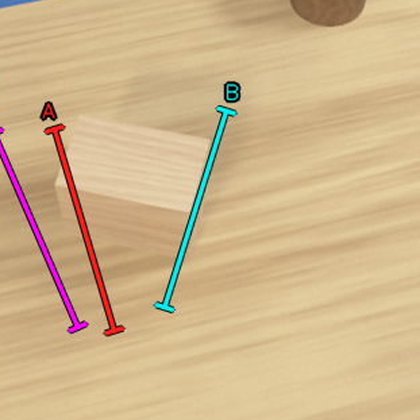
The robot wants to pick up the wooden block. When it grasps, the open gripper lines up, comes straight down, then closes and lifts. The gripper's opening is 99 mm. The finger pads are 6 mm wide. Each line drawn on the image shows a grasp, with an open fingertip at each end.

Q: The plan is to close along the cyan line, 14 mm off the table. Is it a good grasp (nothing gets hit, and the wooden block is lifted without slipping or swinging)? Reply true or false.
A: true
